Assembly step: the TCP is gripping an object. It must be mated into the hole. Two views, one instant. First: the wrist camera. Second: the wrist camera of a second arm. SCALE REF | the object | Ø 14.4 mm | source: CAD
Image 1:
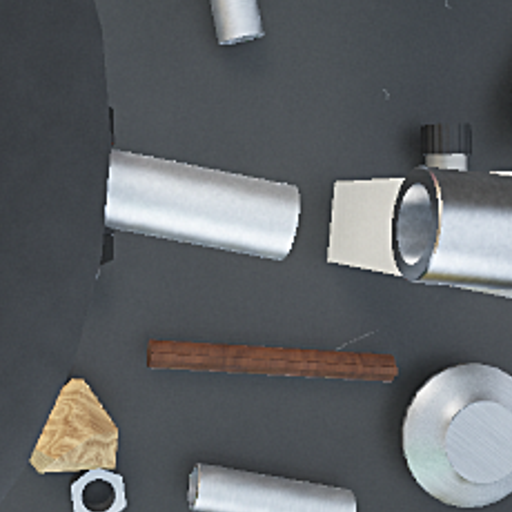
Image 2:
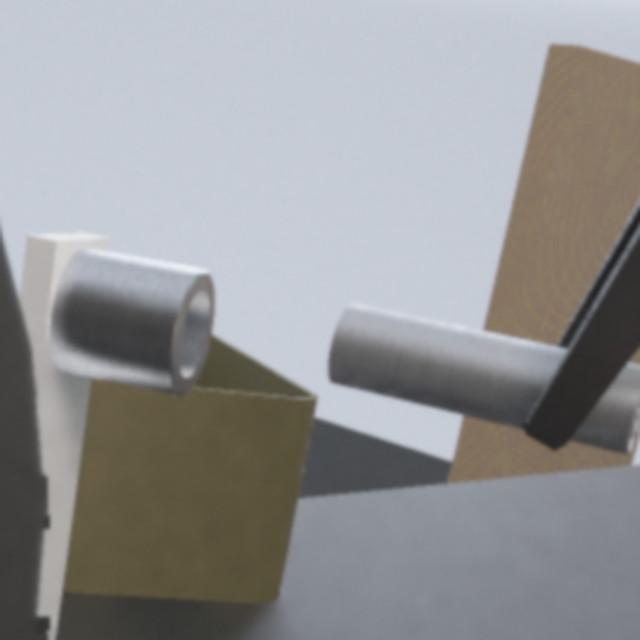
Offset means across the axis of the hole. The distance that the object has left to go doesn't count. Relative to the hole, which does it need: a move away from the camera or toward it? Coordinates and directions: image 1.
away

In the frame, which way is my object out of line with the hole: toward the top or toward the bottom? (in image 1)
bottom

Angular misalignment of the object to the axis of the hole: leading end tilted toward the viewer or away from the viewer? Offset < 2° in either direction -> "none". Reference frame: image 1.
none

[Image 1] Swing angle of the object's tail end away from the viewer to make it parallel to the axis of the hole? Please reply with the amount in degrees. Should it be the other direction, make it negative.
-1

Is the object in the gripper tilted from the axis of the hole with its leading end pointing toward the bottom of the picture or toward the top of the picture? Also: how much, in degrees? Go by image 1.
Down, 6°

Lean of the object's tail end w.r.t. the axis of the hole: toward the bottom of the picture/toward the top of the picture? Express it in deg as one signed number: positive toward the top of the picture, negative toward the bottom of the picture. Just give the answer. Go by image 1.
+6

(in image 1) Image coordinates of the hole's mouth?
(413, 223)

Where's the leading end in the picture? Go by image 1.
(287, 223)

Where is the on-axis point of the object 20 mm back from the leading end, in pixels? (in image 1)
(185, 202)

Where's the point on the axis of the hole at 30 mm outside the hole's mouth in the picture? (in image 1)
(266, 209)

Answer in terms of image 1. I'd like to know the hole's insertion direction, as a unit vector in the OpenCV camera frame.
[0.99, 0.10, 0.14]

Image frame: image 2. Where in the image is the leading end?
(342, 343)

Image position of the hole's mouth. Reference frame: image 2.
(194, 334)

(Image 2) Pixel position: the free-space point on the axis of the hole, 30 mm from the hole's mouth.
(355, 365)

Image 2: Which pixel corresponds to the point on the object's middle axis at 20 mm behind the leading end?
(452, 368)

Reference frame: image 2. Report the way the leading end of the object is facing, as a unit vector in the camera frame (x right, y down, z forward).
[-0.88, -0.29, 0.38]

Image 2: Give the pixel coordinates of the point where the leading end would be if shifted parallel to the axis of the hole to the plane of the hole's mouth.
(201, 316)

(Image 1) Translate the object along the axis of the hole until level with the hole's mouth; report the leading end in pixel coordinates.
(419, 235)

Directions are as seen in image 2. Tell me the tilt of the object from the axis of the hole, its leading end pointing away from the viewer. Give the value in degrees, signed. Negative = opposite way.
+5

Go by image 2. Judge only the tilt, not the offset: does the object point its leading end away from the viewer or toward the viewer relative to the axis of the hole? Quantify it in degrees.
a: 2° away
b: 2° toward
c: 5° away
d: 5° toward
c
